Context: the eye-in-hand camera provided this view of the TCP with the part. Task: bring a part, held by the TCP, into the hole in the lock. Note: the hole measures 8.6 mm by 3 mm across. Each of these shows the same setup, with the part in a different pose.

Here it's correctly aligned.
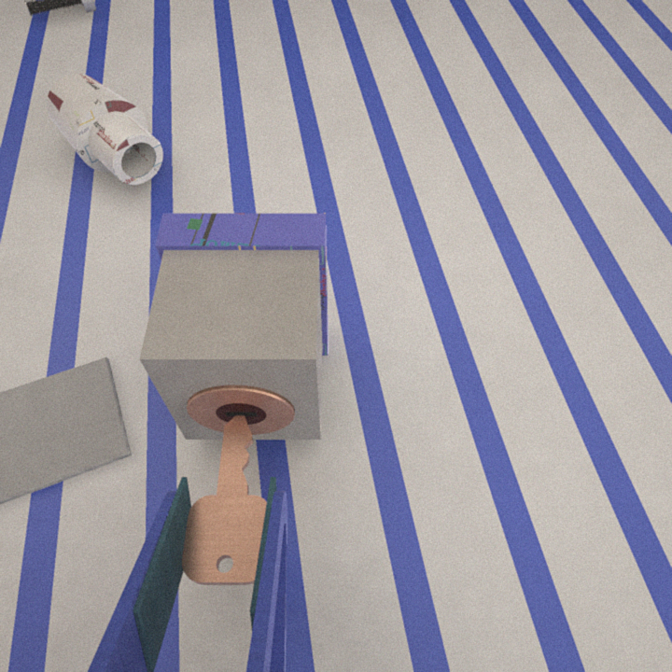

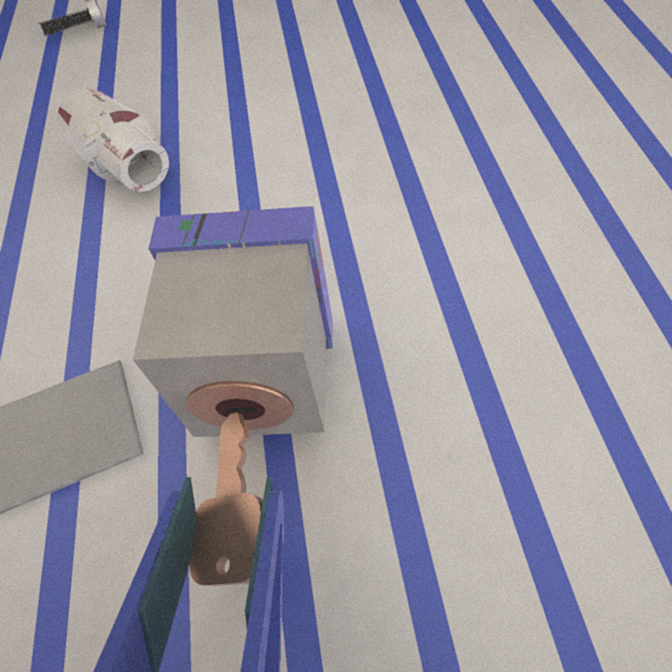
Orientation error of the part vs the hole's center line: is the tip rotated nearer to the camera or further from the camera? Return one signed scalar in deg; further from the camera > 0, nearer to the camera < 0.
-4
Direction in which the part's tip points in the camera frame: [-0.03, -0.88, 0.48]

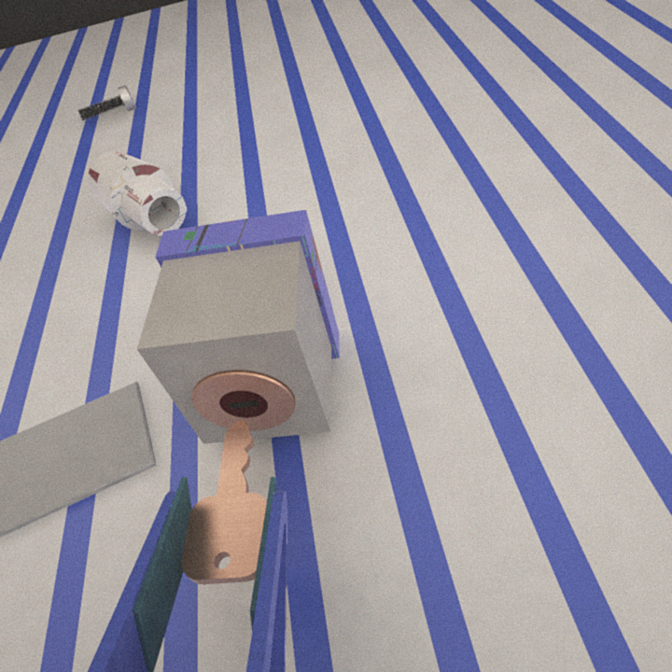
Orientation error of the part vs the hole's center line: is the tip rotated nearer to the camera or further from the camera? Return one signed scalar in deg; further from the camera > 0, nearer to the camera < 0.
0
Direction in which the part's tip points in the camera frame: [0.00, -0.75, 0.66]

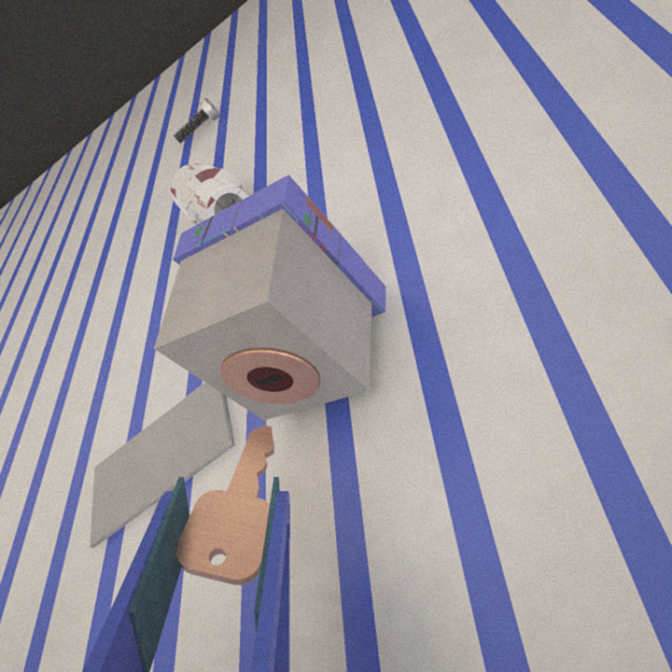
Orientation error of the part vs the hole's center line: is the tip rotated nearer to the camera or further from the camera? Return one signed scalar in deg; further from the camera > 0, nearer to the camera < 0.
7
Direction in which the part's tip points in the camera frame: [0.22, -0.69, 0.69]

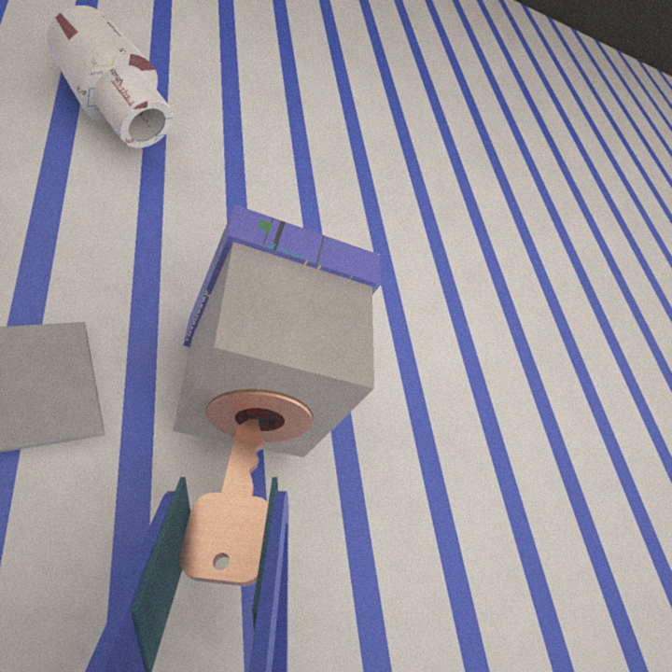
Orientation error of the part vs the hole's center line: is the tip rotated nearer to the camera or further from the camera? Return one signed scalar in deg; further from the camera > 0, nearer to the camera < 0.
1
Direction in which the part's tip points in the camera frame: [0.11, -0.78, 0.61]
